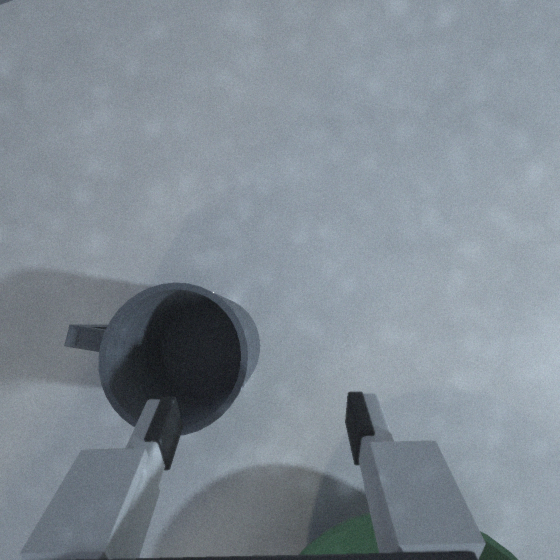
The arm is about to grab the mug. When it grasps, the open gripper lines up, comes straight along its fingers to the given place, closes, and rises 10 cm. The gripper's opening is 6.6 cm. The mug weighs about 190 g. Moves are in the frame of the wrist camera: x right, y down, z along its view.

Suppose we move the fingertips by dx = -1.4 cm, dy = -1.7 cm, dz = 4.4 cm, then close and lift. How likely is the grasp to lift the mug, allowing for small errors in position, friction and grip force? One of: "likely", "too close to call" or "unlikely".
likely
